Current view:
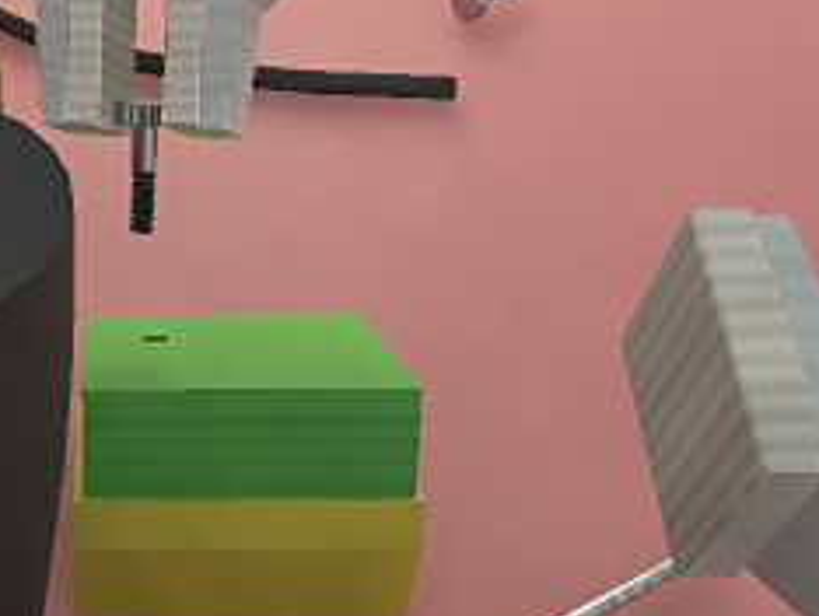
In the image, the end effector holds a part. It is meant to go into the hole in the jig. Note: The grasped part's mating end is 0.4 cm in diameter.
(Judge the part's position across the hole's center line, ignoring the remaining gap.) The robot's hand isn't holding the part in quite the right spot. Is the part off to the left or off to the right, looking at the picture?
It's off to the left.
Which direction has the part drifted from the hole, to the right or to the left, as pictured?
It has drifted to the left.
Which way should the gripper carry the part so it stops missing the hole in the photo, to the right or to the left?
It should carry it to the right.
